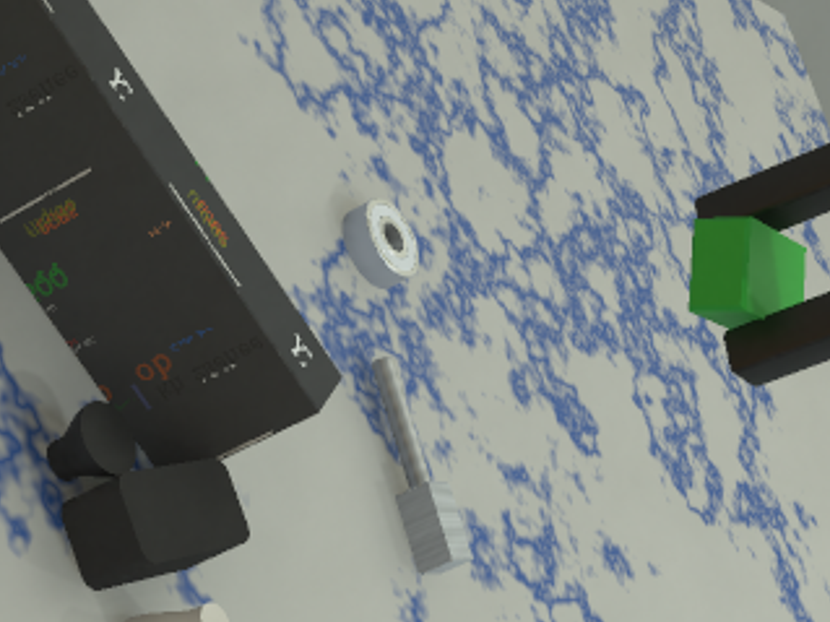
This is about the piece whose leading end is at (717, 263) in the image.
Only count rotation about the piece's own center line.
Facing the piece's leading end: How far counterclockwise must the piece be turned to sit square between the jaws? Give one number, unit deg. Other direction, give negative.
19
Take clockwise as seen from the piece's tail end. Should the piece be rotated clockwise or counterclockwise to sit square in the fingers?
clockwise
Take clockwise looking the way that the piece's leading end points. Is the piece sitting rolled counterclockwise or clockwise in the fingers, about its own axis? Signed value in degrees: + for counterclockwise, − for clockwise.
19
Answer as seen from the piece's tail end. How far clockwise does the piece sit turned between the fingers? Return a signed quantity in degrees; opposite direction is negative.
-19
